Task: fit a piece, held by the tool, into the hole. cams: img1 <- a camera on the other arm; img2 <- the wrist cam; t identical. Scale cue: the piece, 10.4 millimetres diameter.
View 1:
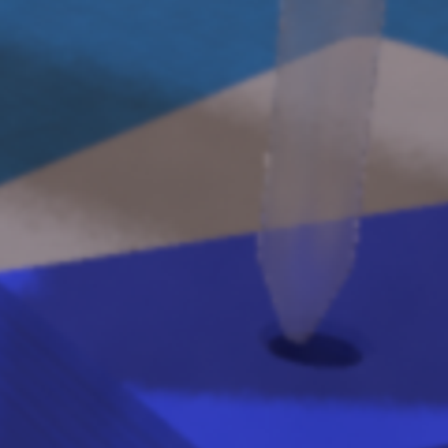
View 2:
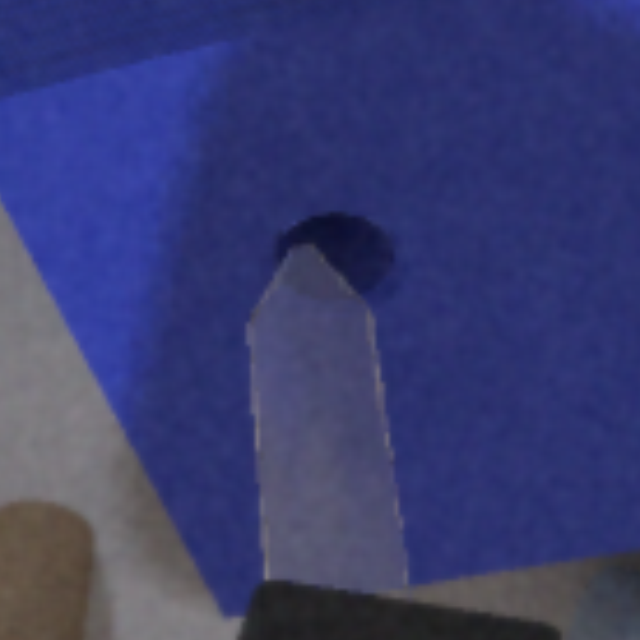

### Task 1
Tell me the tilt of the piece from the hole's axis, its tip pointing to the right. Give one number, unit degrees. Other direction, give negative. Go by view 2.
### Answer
-2
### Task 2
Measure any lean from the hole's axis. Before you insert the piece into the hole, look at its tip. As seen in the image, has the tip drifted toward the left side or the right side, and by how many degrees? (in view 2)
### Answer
The left side, 2 degrees
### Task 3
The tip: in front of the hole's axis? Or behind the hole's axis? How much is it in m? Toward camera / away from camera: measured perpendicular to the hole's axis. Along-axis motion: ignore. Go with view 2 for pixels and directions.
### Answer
0.0038 m in front
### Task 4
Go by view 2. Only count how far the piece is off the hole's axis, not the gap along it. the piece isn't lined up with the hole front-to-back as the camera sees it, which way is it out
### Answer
forward, toward the camera
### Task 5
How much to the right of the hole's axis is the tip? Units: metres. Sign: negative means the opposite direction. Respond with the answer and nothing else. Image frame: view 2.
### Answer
-0.0026
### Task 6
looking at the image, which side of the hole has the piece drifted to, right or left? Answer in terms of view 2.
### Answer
left
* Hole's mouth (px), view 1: (315, 342)
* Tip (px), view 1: (297, 336)
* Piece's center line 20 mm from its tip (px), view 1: (315, 169)
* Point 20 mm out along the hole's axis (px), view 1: (340, 181)
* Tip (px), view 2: (303, 255)
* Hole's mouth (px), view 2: (333, 267)
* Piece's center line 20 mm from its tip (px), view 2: (320, 420)
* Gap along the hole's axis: 0.0023 m
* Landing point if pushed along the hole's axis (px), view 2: (302, 238)
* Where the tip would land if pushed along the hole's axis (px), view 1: (294, 354)
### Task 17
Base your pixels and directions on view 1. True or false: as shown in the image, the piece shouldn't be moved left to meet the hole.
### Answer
True
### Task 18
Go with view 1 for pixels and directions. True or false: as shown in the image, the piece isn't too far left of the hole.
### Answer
False
